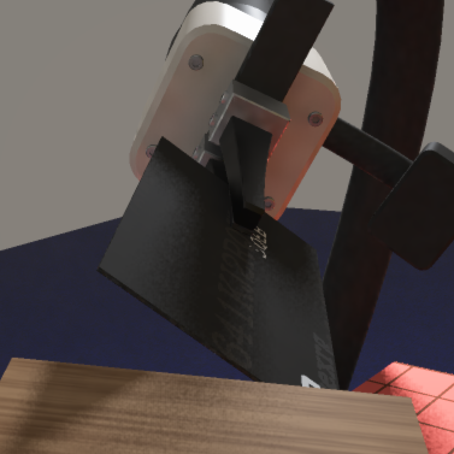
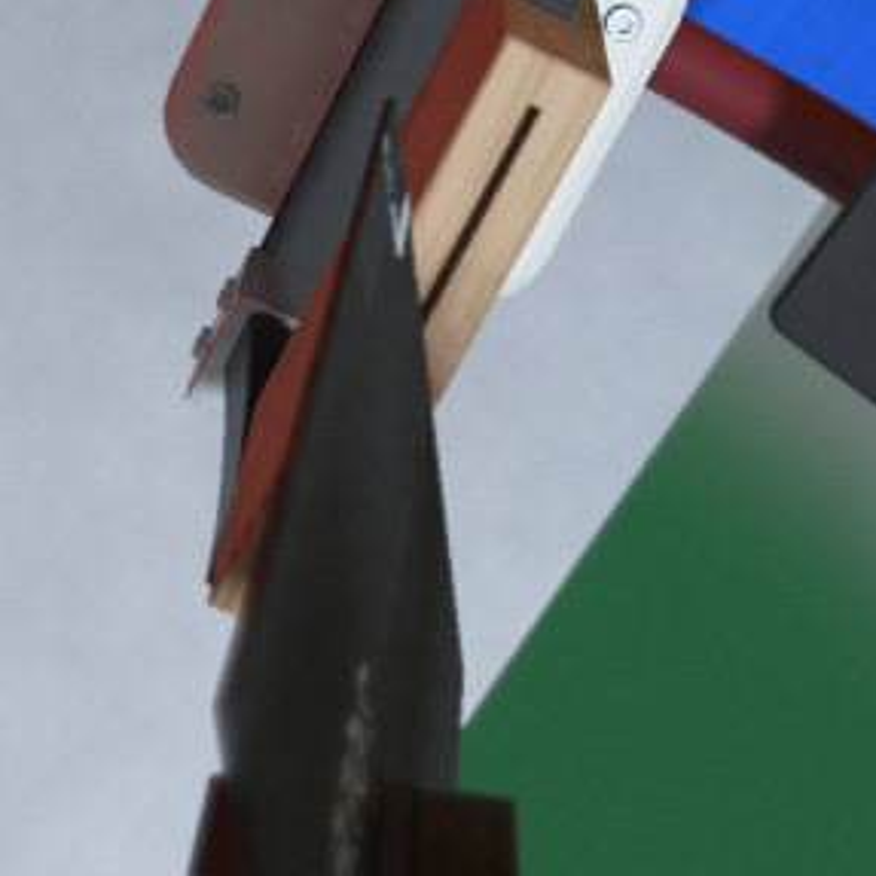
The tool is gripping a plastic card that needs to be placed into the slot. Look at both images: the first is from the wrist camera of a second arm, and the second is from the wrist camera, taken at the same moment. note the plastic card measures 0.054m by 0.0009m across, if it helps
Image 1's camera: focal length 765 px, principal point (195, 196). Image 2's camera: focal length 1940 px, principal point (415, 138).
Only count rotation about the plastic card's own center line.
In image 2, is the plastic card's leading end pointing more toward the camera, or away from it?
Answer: Away
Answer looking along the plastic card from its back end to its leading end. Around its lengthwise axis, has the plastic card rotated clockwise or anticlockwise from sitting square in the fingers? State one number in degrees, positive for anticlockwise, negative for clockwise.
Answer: 11
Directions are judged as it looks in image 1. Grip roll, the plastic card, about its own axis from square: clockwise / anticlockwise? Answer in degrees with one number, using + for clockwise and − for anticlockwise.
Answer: 11
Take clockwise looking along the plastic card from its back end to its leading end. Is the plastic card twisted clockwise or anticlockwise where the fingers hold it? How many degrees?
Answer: 11 degrees anticlockwise
